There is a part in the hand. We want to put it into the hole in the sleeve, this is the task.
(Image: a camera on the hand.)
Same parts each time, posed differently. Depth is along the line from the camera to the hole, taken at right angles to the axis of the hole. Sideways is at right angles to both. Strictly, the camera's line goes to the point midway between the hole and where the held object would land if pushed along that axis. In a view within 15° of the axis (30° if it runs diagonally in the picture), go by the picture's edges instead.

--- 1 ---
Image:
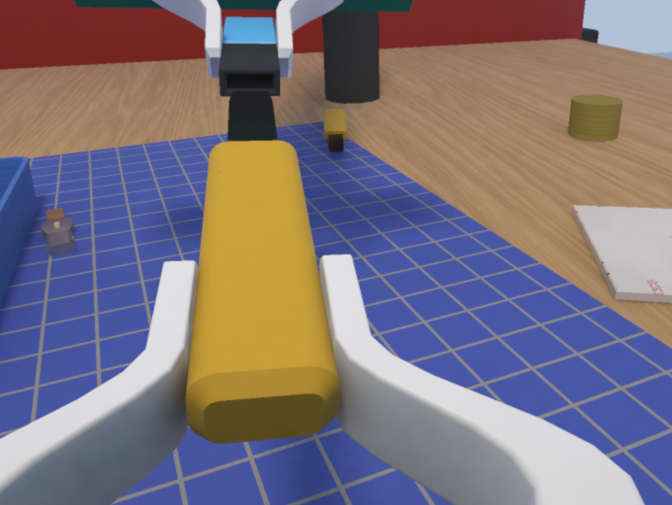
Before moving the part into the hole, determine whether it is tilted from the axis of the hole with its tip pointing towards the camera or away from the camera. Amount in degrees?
0°

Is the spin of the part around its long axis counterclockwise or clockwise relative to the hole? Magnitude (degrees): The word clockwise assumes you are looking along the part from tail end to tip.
0°

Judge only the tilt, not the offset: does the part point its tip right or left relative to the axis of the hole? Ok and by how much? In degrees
left, 1°

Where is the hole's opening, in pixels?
(250, 83)

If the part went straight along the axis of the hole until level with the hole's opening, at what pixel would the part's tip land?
(250, 77)

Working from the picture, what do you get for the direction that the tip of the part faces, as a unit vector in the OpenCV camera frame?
[-0.14, -0.47, 0.87]

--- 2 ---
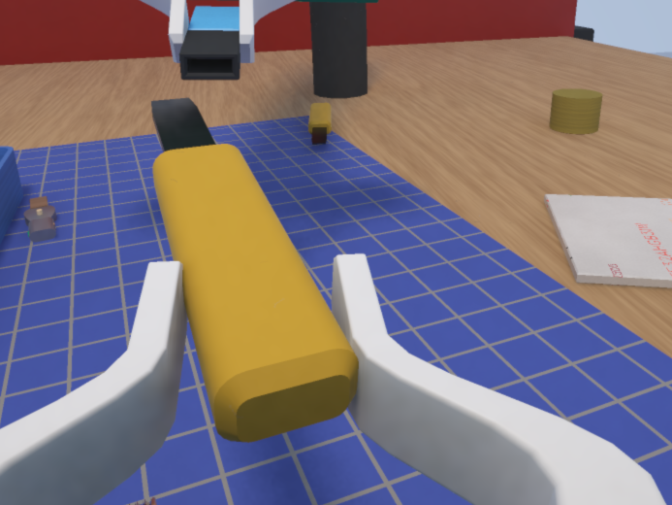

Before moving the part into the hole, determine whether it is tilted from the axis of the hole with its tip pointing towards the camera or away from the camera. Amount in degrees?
away, 5°

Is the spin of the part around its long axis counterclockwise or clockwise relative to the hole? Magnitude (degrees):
0°

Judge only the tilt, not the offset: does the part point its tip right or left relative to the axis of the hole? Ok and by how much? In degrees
left, 13°

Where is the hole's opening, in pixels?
(209, 66)

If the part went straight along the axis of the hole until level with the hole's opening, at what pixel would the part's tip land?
(180, 69)

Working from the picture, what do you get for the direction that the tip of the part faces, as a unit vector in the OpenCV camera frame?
[-0.37, -0.44, 0.82]

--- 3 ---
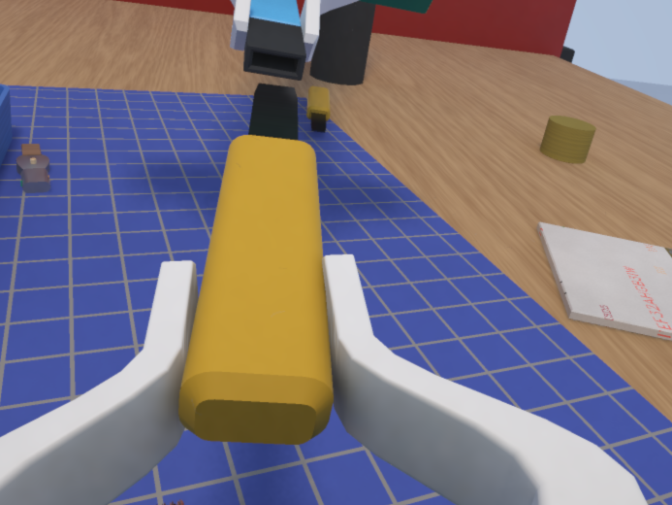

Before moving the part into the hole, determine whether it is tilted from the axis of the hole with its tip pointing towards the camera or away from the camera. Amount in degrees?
away, 3°

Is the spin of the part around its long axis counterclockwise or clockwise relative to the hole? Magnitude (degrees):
counterclockwise, 3°

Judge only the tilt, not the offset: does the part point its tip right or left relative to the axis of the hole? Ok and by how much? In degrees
right, 3°

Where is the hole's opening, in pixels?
(274, 63)

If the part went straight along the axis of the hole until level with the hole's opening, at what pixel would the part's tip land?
(274, 63)

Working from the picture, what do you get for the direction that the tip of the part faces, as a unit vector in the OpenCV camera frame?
[-0.07, -0.49, 0.87]

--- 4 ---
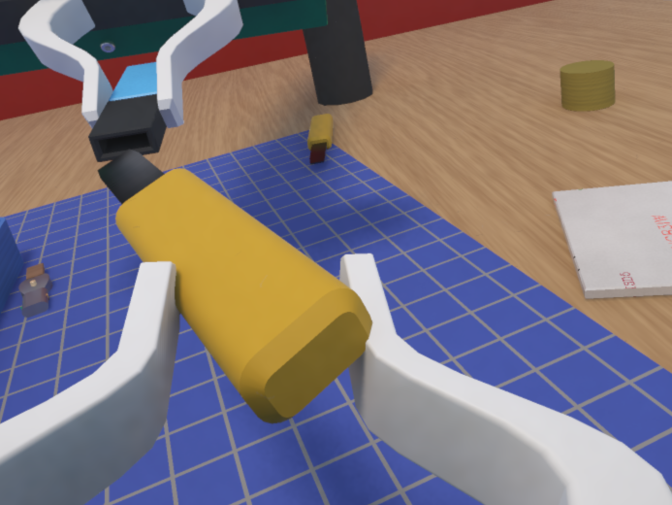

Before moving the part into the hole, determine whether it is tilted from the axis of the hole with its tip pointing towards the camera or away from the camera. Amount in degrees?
away, 22°

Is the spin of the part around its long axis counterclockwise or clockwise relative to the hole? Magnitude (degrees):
counterclockwise, 17°

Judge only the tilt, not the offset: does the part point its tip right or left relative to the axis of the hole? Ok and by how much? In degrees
left, 16°

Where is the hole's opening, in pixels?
(124, 144)

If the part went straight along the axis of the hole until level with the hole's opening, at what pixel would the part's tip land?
(122, 143)

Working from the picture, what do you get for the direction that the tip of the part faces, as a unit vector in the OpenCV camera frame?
[-0.53, -0.24, 0.81]

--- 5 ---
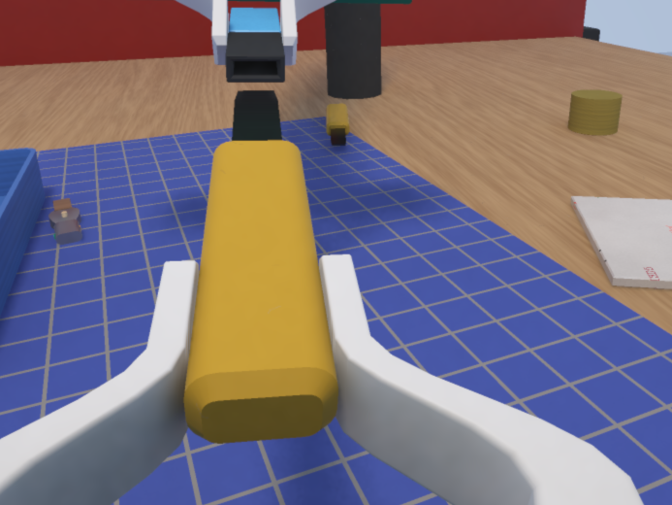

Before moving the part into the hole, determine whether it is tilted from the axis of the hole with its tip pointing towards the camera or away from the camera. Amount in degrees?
0°

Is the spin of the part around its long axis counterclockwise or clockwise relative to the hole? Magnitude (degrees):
0°

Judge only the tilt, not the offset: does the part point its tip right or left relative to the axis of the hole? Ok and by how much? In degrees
0°

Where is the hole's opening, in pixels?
(255, 69)

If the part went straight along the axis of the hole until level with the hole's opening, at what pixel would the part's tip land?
(255, 69)

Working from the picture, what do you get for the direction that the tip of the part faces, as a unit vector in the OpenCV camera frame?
[-0.13, -0.47, 0.87]

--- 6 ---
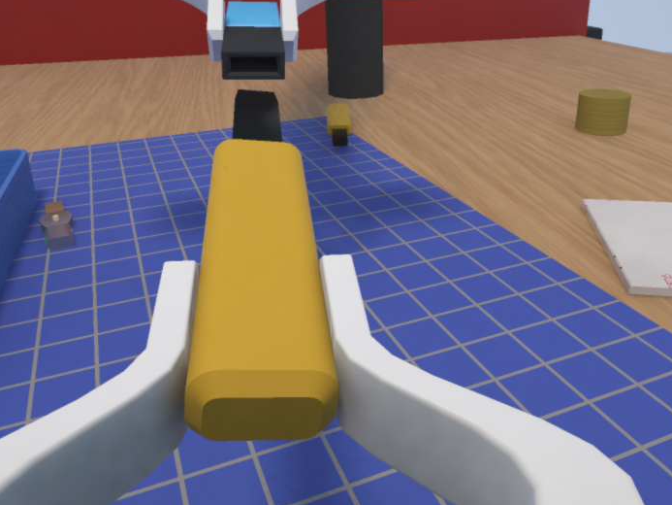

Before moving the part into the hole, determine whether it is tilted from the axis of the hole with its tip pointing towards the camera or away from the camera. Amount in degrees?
0°

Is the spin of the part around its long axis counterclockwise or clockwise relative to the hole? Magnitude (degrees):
clockwise, 5°

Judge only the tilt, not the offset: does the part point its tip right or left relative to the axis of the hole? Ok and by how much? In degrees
0°

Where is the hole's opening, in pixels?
(253, 65)

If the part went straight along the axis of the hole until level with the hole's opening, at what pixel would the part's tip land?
(255, 81)

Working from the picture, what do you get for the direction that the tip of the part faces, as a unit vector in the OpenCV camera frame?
[-0.13, -0.47, 0.87]

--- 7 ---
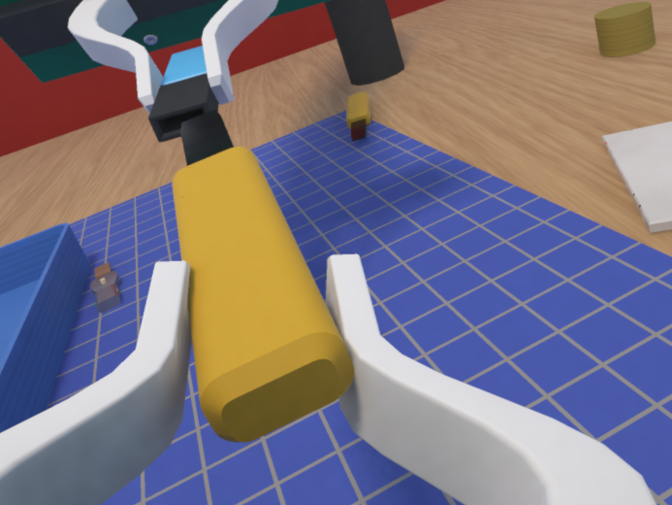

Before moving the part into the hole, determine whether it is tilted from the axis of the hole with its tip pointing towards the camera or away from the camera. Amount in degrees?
away, 7°

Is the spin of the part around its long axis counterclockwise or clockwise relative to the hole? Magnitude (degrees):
counterclockwise, 3°

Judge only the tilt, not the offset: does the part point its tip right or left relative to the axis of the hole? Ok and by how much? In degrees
left, 8°

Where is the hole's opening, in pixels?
(182, 122)

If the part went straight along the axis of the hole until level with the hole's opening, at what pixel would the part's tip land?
(202, 103)

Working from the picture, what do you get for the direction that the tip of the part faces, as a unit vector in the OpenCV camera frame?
[-0.29, -0.39, 0.87]

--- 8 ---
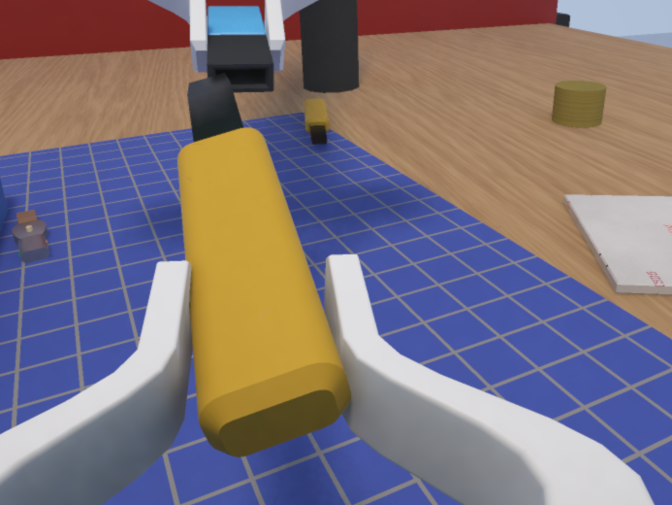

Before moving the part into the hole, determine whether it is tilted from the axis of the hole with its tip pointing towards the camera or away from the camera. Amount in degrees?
towards, 2°

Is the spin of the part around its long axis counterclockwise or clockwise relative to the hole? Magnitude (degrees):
counterclockwise, 14°

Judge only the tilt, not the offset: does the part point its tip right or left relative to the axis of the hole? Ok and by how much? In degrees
left, 5°

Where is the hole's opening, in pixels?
(241, 78)

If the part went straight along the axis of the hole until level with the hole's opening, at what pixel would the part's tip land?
(207, 77)

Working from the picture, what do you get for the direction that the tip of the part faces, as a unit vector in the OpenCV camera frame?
[-0.26, -0.51, 0.82]
